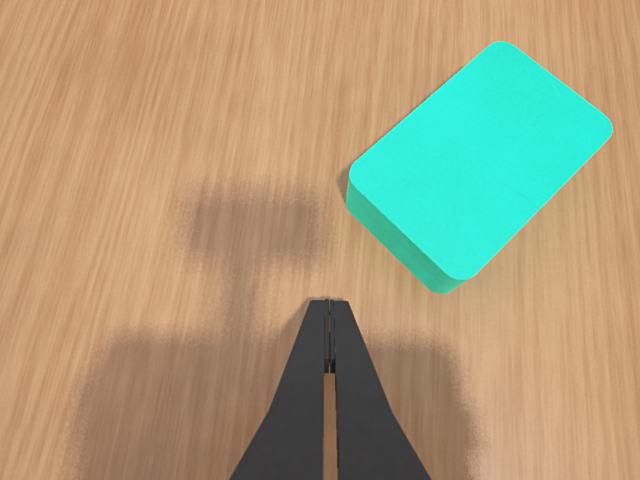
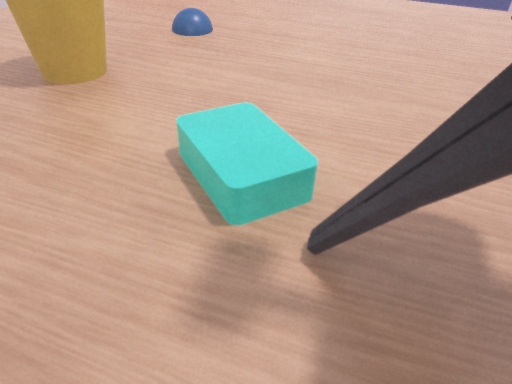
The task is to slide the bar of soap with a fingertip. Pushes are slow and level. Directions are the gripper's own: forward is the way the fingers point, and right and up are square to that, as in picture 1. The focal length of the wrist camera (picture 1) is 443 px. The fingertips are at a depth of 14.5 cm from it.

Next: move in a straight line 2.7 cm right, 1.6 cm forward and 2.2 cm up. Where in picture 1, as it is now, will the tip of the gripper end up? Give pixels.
[409, 229]

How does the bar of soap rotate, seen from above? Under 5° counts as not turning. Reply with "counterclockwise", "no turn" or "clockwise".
no turn
